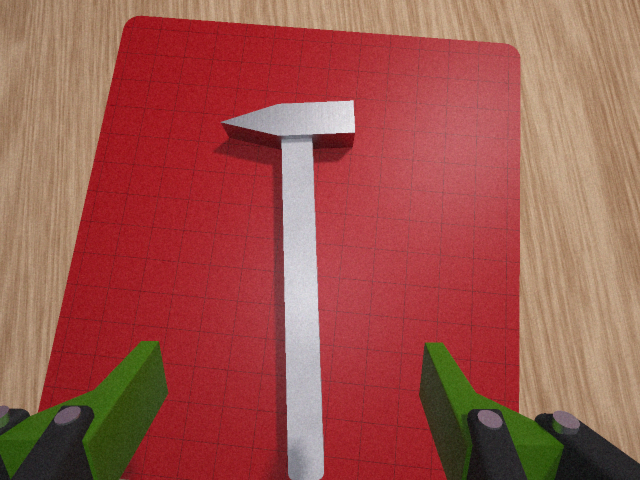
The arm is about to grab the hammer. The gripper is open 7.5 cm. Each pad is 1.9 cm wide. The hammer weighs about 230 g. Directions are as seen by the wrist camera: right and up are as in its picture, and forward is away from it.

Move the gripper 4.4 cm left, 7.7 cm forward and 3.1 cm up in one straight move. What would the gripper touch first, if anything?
Nothing

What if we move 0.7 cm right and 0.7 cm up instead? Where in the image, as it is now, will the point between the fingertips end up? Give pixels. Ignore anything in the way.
[317, 344]

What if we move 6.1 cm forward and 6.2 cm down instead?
[302, 457]

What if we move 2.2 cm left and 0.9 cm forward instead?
[224, 359]

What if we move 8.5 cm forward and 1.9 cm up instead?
[304, 274]

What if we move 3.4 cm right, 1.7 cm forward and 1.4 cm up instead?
[395, 311]

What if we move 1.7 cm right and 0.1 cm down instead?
[348, 373]

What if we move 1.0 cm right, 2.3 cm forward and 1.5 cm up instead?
[324, 302]

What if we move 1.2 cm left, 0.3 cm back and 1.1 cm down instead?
[249, 412]
